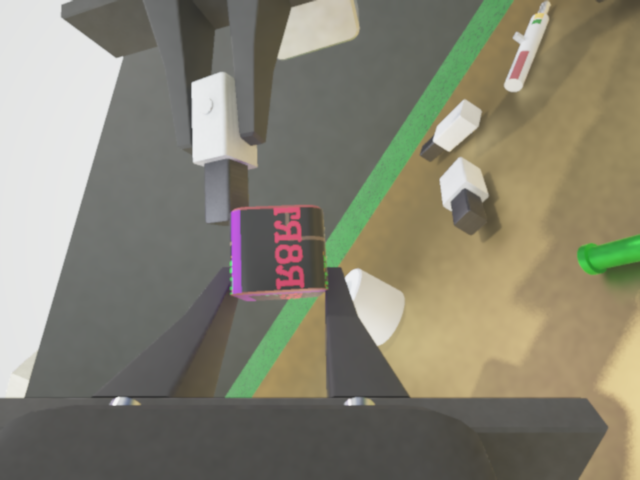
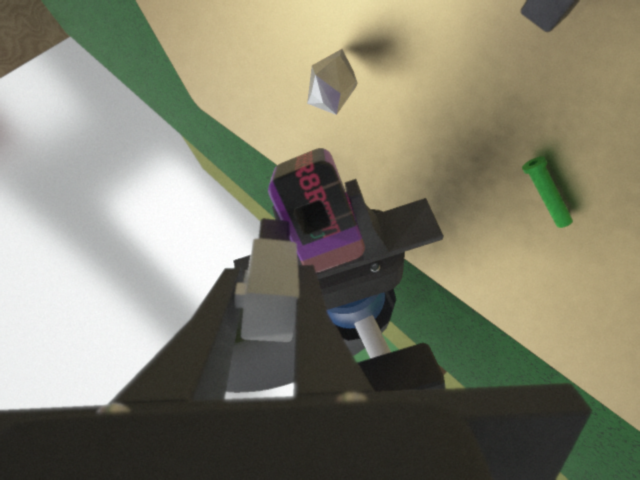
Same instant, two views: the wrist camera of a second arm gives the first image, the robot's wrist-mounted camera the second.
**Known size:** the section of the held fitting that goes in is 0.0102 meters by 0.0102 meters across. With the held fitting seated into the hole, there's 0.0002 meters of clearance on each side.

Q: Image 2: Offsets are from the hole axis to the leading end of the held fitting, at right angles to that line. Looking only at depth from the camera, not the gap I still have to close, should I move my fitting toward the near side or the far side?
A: Toward the near side.
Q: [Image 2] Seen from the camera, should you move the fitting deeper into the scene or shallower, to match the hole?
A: Shallower
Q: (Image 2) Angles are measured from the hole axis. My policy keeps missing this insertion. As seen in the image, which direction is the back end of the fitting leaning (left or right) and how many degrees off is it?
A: Right, 4 degrees
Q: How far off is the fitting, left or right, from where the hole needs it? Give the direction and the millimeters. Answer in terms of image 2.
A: 13.2 mm left
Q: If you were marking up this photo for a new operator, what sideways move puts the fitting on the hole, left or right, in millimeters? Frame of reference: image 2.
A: Right, 13.2 mm
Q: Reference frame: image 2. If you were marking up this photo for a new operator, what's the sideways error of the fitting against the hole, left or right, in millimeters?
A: Left, 13.2 mm
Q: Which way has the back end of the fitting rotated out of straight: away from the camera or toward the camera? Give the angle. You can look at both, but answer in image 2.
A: Away from the camera, 6°
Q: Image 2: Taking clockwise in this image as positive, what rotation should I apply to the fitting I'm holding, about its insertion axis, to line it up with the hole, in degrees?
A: -31°
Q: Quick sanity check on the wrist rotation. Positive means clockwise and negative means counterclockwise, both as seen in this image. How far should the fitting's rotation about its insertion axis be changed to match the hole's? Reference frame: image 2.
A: -31°
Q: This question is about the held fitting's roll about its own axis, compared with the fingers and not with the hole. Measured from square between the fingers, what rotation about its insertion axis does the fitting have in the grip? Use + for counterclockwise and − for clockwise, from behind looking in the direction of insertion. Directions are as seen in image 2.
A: -10°
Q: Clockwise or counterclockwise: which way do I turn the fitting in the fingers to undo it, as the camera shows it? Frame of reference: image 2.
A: counterclockwise
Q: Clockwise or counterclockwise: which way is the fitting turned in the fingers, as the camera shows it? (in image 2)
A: clockwise
